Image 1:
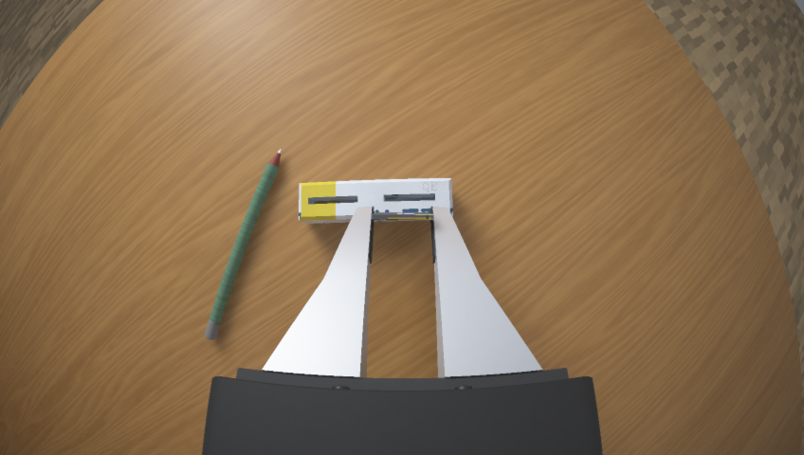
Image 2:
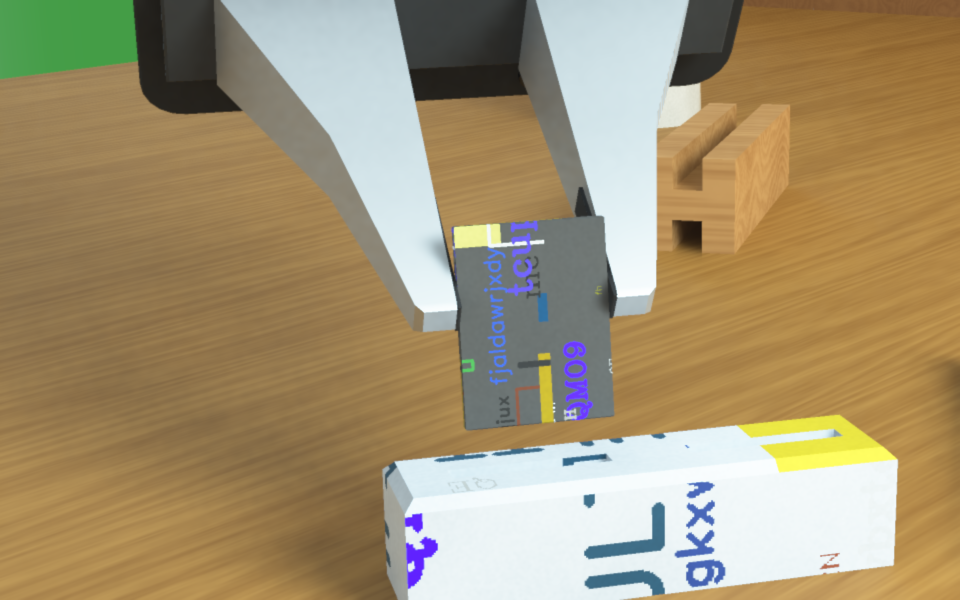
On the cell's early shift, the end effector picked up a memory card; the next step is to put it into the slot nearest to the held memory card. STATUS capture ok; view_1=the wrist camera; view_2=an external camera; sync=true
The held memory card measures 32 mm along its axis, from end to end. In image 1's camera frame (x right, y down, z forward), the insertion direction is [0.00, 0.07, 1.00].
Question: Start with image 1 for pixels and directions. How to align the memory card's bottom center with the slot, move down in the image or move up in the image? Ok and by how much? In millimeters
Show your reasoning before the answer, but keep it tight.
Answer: Bottom at (402, 214), slot at (409, 197)
Gap along the axis ≈ 3.7 mm
Pushed straight in, it lands at (402, 215)
Its miss has a component of 17.8 px down in the image
Scale that way ≈ 2.03 px/mm
Offset = 17.8 / 2.03 = 8.8 mm
Answer: 8.8 mm up
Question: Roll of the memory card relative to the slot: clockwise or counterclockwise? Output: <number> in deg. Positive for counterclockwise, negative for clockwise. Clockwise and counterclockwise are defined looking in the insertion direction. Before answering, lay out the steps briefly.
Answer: Across its bottom, its midline runs from (377, 214) to (427, 214)
Matched to the slot, that would run from (377, 215) to (427, 213)
So it's rolled about 2° clockwise
Answer: -2
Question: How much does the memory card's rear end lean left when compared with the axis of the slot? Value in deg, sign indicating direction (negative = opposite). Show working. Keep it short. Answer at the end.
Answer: Bottom at (402, 214)
30 mm back along its center line: (402, 216)
If it were straight, that would be at (402, 205)
The difference has a component of 0.3 px right
At about 2.56 px/mm, that's 0.3 / 2.56 = 0.1 mm
Its rear end leans asin(0.1 / 30) = 0° that way
Answer: 0
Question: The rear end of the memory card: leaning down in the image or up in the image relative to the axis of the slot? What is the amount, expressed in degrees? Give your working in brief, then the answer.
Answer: Bottom at (402, 214)
30 mm back along its center line: (402, 216)
If it were straight, that would be at (402, 205)
The difference has a component of 10.7 px down in the image
At about 2.54 px/mm, that's 10.7 / 2.54 = 4.2 mm
Its rear end leans asin(4.2 / 30) = 8° that way, so its bottom points up in the image
Answer: 8 degrees down
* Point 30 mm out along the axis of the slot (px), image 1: (410, 185)
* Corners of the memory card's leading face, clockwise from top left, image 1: (377, 212), (427, 212), (427, 216), (377, 216)
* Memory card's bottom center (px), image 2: (539, 422)
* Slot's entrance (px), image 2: (530, 465)
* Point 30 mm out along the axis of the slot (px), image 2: (526, 276)
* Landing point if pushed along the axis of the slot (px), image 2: (539, 444)
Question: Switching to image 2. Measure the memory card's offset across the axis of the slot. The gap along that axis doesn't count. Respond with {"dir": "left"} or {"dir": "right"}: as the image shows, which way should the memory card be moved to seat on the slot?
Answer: {"dir": "left"}
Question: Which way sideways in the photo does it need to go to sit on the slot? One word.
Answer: left
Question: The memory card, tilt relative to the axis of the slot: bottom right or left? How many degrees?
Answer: 2 degrees right
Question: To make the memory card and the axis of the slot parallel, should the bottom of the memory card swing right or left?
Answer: Left
